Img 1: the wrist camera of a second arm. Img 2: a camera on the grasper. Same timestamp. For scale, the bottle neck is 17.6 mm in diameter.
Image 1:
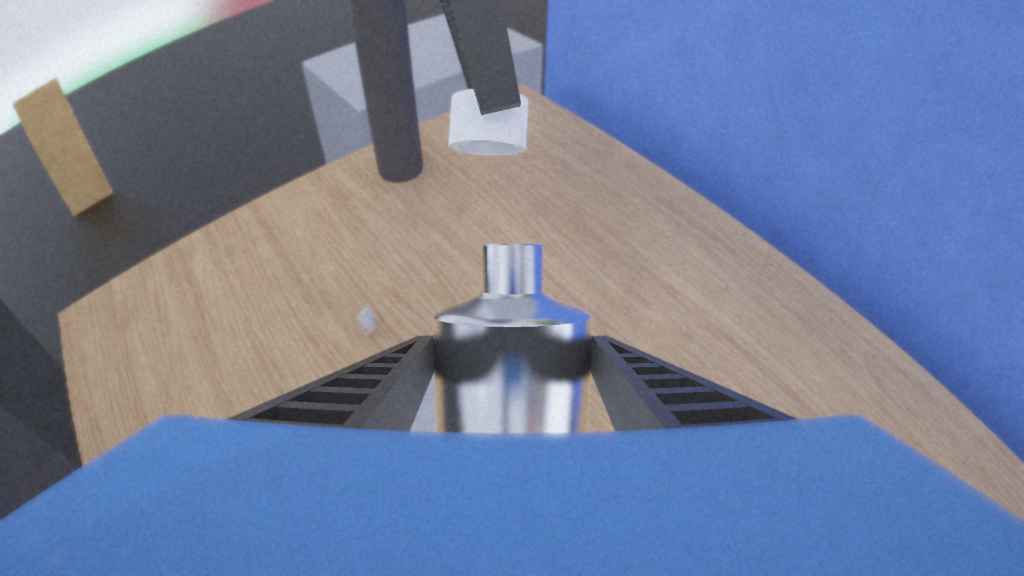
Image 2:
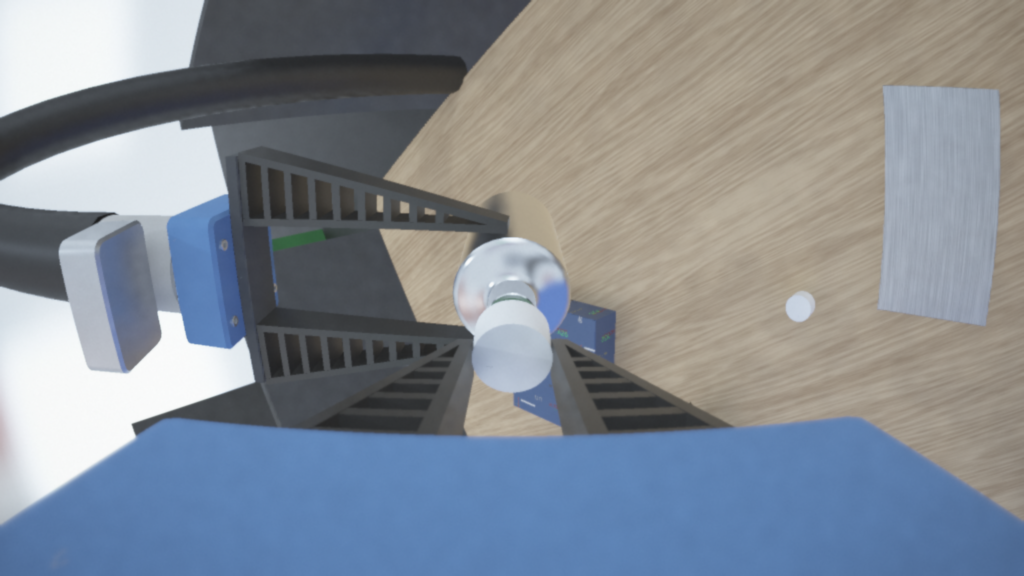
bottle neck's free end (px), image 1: [512, 244]
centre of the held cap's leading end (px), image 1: [487, 148]
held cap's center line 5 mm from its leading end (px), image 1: [488, 131]
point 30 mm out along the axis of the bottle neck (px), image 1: [512, 140]
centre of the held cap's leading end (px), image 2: [512, 333]
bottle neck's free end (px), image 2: [511, 316]
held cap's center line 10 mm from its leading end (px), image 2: [512, 350]
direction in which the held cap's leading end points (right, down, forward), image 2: [0.00, -0.41, 0.91]
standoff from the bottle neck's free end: 28 mm
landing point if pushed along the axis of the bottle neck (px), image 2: [512, 297]
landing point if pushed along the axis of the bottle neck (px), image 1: [487, 244]
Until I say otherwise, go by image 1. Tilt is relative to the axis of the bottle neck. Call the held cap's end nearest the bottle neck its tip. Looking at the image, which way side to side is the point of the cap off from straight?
Left
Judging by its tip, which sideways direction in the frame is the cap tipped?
Left
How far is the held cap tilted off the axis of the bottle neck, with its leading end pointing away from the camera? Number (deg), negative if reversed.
0
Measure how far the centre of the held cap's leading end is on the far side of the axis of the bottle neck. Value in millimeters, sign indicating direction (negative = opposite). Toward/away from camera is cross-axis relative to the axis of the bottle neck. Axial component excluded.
0
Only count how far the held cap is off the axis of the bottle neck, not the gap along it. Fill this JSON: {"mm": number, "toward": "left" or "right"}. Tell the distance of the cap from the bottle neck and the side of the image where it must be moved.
{"mm": 7, "toward": "right"}
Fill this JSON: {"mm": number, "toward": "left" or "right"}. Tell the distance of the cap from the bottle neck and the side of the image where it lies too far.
{"mm": 7, "toward": "left"}
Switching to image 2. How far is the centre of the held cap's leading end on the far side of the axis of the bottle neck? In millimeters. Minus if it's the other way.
-7
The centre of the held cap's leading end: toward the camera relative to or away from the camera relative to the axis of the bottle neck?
toward
